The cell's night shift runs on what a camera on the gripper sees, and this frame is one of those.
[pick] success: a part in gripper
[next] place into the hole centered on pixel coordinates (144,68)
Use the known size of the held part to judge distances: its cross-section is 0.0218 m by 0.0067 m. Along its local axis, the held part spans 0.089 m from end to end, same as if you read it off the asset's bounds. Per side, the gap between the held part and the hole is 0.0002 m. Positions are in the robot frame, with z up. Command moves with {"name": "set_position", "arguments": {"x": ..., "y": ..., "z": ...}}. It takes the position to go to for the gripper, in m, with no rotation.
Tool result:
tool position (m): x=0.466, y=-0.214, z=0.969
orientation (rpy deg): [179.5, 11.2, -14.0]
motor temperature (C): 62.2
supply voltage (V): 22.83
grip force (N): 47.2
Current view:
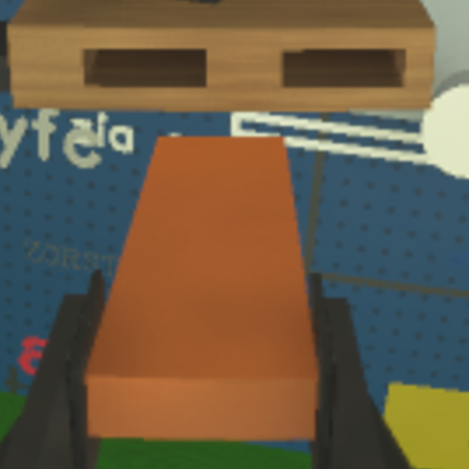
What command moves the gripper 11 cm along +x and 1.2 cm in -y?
{"name": "set_position", "arguments": {"x": 0.576, "y": -0.226, "z": 0.969}}
